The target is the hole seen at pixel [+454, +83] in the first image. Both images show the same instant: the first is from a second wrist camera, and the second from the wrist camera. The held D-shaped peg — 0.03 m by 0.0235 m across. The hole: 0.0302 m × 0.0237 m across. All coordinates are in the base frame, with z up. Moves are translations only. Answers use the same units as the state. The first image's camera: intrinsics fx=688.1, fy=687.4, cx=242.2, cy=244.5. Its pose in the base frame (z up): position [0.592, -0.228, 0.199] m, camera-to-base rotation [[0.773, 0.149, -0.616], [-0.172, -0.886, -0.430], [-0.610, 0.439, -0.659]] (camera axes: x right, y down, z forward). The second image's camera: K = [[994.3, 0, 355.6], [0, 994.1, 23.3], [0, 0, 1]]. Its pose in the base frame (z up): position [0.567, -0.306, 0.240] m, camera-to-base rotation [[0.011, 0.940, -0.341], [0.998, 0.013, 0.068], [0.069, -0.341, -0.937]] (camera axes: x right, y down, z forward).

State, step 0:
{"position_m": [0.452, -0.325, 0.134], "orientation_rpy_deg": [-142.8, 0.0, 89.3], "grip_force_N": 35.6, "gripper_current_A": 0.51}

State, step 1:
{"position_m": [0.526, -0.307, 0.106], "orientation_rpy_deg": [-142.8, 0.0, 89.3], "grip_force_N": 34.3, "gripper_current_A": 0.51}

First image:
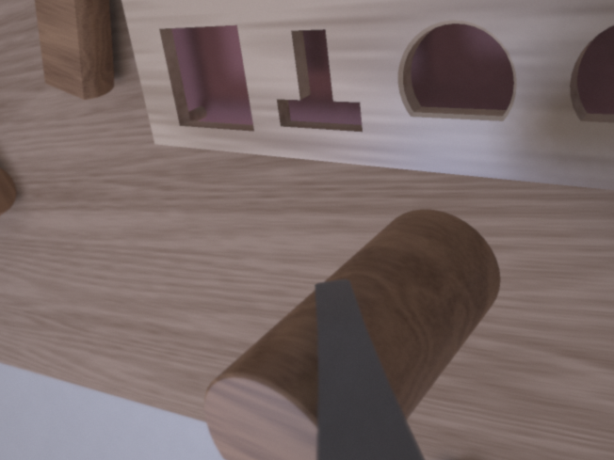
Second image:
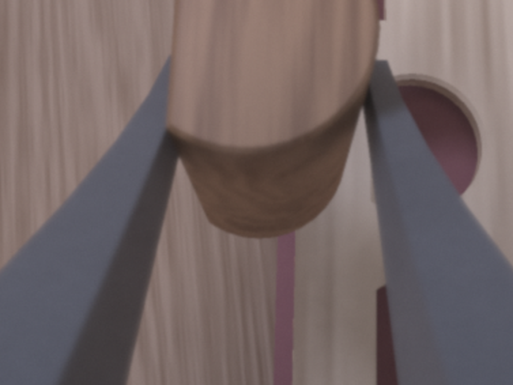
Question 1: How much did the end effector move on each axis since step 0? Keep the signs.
[0.074, 0.018, -0.028]

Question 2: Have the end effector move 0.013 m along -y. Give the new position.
[0.526, -0.320, 0.106]
